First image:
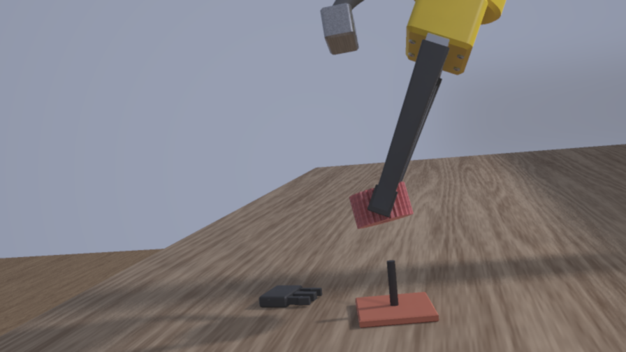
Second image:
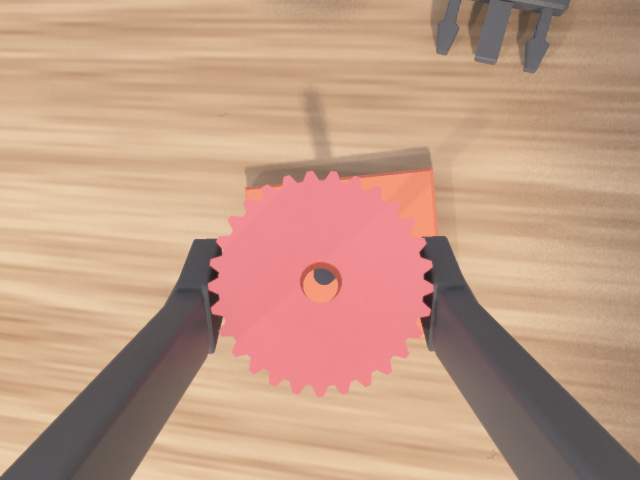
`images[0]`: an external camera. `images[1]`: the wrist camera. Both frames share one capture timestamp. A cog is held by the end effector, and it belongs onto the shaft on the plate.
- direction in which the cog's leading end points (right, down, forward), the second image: [0.00, 0.11, 0.99]

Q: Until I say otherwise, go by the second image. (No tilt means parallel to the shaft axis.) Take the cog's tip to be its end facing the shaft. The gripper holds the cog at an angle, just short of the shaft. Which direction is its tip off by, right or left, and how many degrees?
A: Left, 12 degrees

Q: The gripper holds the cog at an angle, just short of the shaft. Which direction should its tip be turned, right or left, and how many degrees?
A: Right, 12 degrees

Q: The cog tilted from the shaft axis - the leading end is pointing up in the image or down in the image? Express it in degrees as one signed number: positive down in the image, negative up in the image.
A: 11

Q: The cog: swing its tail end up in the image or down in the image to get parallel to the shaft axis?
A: down
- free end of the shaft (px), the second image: [323, 274]
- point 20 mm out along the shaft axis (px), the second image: [307, 286]
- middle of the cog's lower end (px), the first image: [385, 221]
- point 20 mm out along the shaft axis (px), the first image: [388, 232]
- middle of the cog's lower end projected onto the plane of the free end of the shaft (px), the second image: [341, 269]
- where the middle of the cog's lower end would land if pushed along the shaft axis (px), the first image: [388, 259]
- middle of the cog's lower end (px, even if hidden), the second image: [320, 285]

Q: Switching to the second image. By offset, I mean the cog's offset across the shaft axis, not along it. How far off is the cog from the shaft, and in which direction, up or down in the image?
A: 1.5 mm up

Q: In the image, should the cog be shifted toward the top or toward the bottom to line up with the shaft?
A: Toward the bottom
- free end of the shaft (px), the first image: [390, 261]
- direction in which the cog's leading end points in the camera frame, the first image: [0.26, 0.96, -0.15]
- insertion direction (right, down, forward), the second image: [0.20, -0.09, 0.98]
